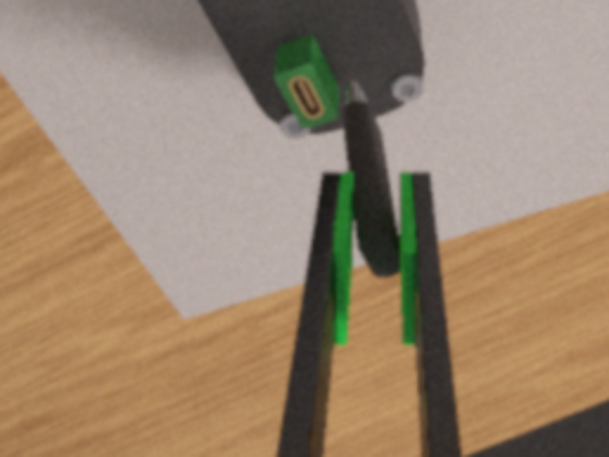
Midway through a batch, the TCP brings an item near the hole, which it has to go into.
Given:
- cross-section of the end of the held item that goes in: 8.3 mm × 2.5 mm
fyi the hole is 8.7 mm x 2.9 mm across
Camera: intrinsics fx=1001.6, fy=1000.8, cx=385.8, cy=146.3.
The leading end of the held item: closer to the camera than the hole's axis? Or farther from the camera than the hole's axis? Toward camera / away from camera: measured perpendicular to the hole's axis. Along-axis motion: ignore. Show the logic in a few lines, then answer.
Leading end at x=358, y=97, hole at x=306, y=97
Gap along the axis ≈ 2.3 mm
Pushed straight in, it lands at x=358, y=90
Its miss has a component of 8.0 px closer to the camera
Scale that way ≈ 4.42 px/mm
Offset = 8.0 / 4.42 = 1.8 mm
Answer: Closer
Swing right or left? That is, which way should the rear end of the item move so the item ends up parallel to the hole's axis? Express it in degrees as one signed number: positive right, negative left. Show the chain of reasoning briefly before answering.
Leading end at x=358, y=97
30 mm back along its center line: x=374, y=210
If it were straight, that would be at x=359, y=202
The difference has a component of 14.5 px right
At about 6.15 px/mm, that's 14.5 / 6.15 = 2.4 mm
Its rear end leans asin(2.4 / 30) = 5° that way, so its leading end points left
Answer: -5
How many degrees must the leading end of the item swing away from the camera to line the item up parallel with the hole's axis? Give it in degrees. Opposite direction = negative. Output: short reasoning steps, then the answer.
Leading end at x=358, y=97
30 mm back along its center line: x=374, y=210
If it were straight, that would be at x=359, y=202
The difference has a component of 8.3 px farther from the camera
At about 4.7 px/mm, that's 8.3 / 4.7 = 1.8 mm
Its rear end leans asin(1.8 / 30) = 3° that way, so its leading end points closer to the camera
Answer: 3
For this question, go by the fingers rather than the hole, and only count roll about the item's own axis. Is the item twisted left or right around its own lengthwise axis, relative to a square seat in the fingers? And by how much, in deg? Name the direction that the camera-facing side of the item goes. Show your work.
Across its leading end, its midline runs from x=352, y=99 to x=364, y=95
Square in the fingers, that would run from x=351, y=98 to x=364, y=97
So it's rolled about 20° left
Answer: 20 degrees left
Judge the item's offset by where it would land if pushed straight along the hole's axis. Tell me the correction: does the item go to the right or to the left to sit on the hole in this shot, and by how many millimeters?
To the left, 9.6 millimeters
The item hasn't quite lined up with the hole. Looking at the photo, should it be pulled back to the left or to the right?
It should be pulled back to the left.
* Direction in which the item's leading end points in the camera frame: [-0.11, -0.65, 0.75]
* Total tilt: 6 degrees
